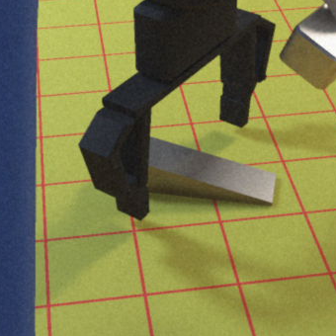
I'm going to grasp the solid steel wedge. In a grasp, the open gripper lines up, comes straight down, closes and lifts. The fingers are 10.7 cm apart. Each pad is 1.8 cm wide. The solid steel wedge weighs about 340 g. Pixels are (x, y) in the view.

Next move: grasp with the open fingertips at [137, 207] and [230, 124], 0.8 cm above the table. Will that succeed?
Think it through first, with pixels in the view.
Way in: clear.
The fingers overlap it by 1.3 cm from their tips.
Width at the pads: 3.7 cm
Once gripped, the pads press on it head-on.
Weight: about 340 g
Center of mass: [176, 170], 0.1 cm horizontally from the middle of where it's gripped
The pads can hold that.
Answer: Yes
